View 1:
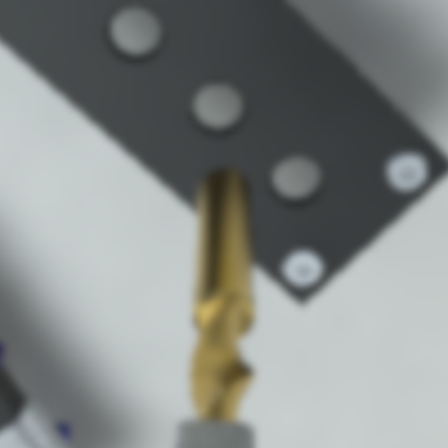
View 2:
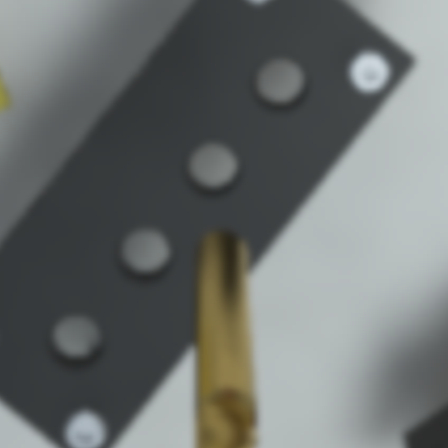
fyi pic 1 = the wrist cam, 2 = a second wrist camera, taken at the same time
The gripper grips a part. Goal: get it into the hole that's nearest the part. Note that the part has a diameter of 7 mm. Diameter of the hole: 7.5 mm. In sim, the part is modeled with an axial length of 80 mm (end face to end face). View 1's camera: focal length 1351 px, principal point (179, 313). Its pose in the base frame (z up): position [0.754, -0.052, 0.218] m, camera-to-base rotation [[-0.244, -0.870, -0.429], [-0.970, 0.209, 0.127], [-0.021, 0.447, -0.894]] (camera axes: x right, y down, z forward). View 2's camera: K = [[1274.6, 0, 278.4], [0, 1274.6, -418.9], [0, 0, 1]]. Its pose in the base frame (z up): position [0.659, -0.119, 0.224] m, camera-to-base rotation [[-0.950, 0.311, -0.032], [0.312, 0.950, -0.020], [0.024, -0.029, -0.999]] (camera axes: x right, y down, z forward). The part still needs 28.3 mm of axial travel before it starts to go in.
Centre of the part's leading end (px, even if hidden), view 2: (220, 253)
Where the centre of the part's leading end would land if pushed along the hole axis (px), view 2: (224, 164)
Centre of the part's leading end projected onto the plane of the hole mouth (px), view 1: (223, 122)
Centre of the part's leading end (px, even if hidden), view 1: (224, 189)
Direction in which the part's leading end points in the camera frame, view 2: [-0.06, 0.02, 1.00]
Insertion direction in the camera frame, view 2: [-0.02, 0.03, 1.00]

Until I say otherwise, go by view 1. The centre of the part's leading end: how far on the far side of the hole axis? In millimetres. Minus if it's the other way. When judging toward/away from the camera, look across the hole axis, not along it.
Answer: 2.0

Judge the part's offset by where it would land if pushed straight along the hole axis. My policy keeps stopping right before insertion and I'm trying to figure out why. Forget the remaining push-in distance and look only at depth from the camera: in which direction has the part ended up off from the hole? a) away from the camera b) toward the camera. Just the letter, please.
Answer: a
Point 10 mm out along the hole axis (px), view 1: (218, 131)
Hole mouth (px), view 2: (212, 170)
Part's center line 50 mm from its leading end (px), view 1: (222, 386)
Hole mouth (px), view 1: (218, 109)

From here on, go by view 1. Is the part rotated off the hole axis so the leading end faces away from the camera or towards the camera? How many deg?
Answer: Towards, 2.1 degrees

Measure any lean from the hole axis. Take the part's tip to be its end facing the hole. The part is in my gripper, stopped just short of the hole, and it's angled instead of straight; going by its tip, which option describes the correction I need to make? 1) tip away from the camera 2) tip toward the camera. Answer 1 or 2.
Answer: 1
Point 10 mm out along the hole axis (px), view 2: (210, 199)
